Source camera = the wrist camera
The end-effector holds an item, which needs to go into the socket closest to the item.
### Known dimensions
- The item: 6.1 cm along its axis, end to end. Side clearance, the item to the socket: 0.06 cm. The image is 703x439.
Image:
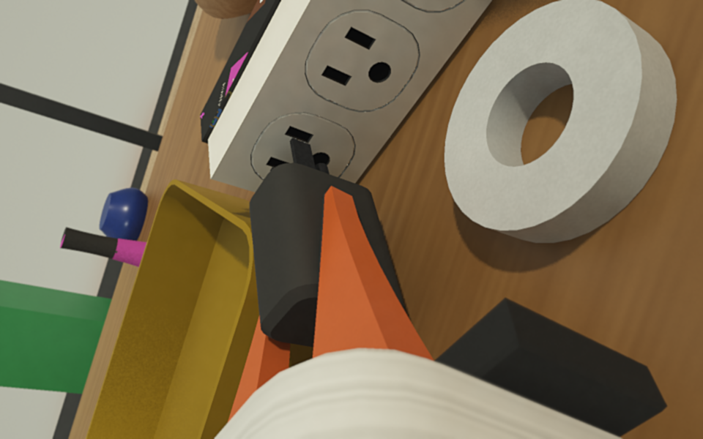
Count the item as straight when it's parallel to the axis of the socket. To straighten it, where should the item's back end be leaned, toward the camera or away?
It should be leaned toward the camera.
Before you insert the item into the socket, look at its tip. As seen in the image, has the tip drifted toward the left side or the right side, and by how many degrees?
The right side, 2 degrees
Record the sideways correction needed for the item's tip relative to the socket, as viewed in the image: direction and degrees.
Left, 2°
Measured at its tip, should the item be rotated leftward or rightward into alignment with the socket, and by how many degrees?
Leftward, 2°
